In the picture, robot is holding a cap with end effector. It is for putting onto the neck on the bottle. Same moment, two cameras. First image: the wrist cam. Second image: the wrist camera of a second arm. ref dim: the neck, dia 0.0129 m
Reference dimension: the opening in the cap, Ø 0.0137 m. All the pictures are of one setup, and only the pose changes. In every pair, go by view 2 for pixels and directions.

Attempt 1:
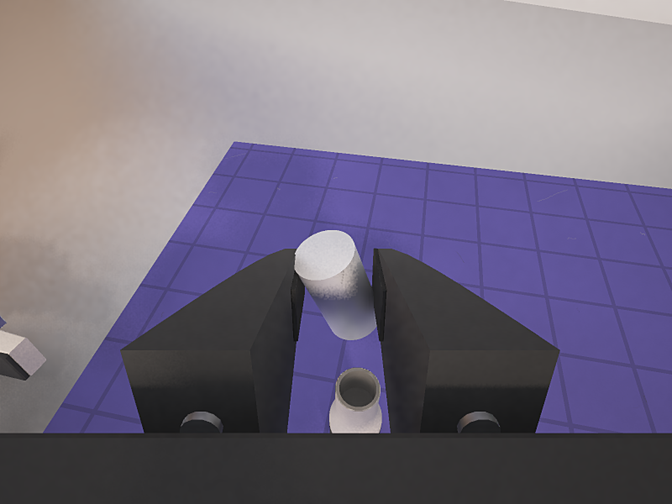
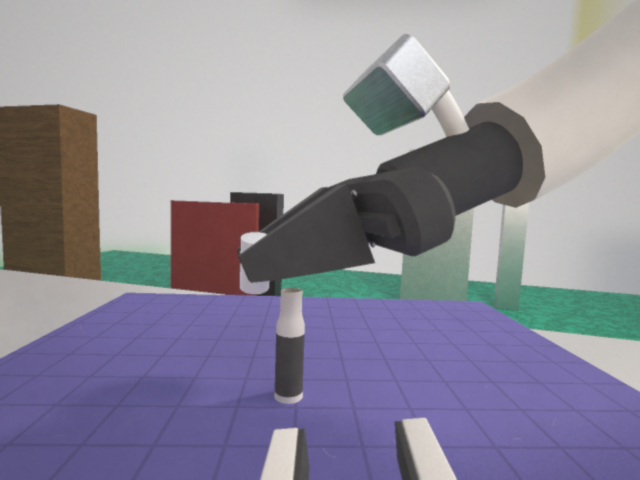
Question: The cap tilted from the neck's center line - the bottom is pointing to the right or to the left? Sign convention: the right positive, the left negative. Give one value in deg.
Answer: -2
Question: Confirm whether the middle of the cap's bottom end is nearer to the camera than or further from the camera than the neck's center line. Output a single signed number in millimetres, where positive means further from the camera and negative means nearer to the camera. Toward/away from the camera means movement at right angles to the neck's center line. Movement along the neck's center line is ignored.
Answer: -2.9
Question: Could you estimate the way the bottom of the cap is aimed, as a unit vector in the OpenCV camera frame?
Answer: [-0.10, 0.92, 0.38]

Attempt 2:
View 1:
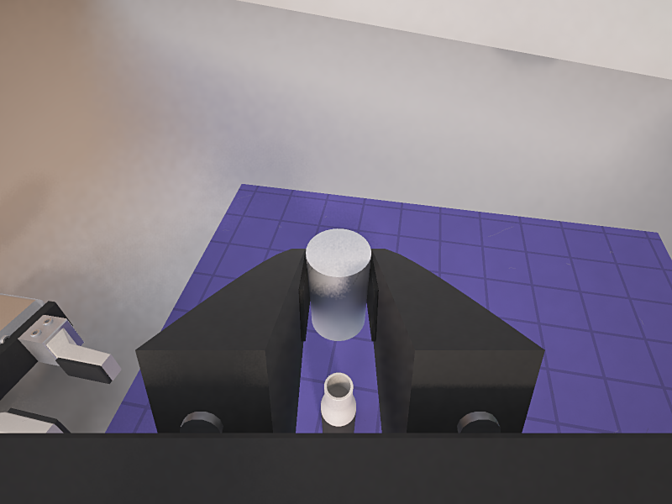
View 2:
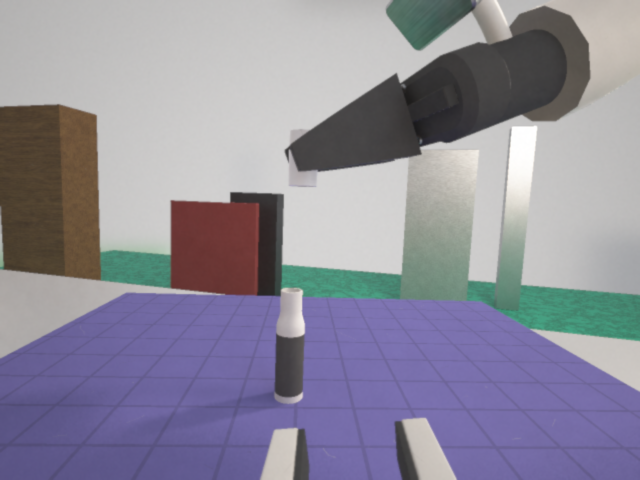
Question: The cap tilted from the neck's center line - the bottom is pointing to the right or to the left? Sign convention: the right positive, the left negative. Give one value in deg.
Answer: 0
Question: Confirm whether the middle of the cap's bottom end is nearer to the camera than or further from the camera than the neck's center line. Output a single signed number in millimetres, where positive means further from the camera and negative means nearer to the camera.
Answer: 0.4
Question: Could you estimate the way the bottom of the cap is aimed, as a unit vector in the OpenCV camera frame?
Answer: [-0.04, 0.99, 0.11]

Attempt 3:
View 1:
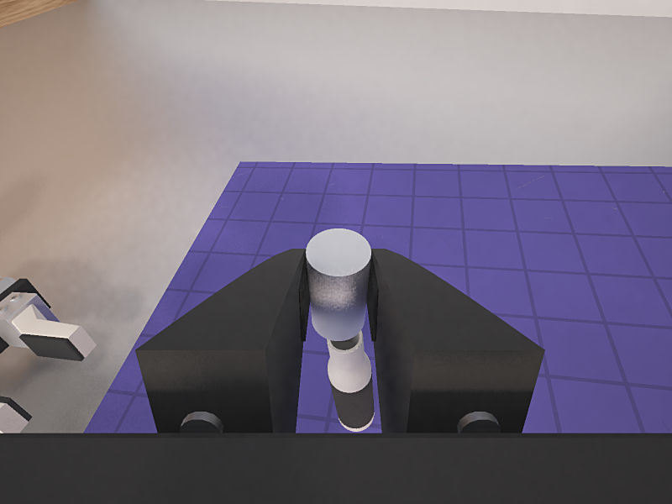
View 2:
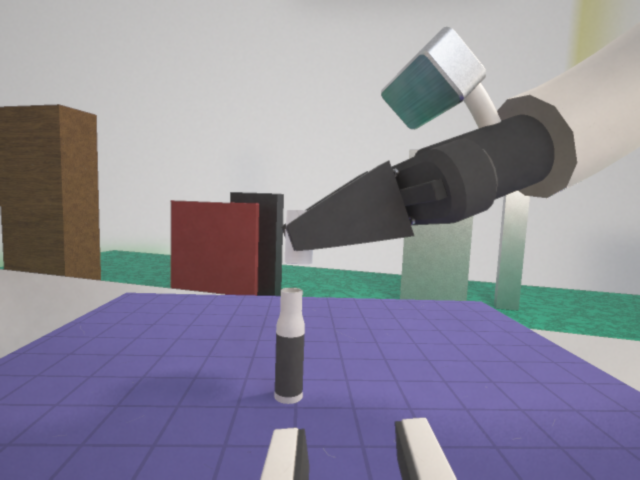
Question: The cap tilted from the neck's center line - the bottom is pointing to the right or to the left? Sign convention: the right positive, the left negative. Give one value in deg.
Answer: -1
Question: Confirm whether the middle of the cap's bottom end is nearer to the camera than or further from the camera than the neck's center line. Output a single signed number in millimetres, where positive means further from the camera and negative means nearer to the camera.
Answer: -0.2
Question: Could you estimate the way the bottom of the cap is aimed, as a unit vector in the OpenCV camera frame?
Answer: [-0.04, 1.00, 0.01]

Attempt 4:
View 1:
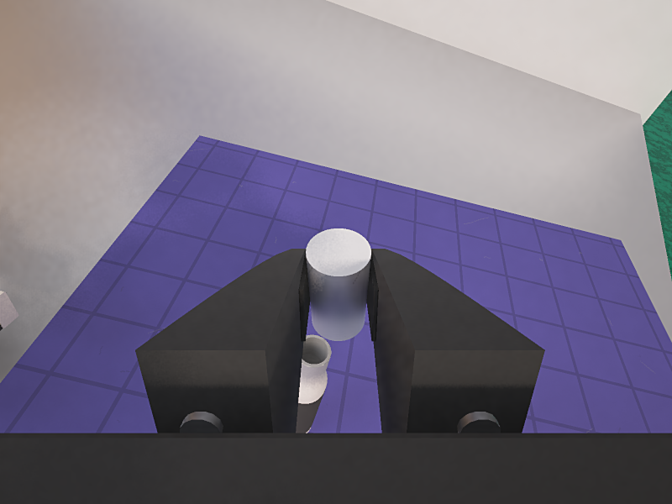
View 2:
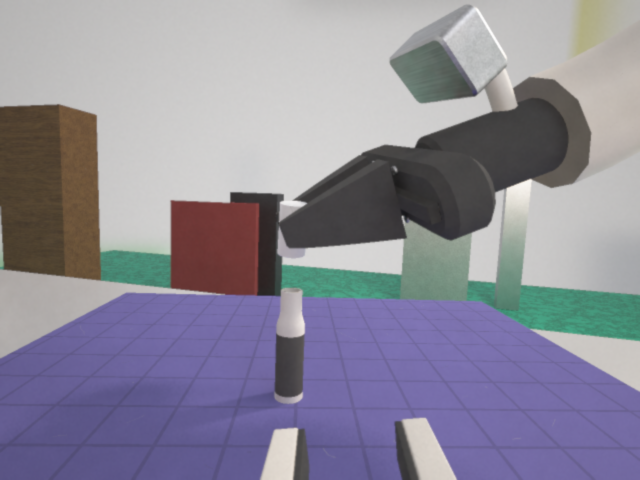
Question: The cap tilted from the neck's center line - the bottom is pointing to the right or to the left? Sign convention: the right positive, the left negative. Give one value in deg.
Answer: -2
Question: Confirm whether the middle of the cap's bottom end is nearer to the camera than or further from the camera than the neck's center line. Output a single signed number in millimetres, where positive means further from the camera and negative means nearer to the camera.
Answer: 4.9
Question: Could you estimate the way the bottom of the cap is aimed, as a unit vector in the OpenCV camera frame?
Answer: [-0.08, 0.96, 0.28]
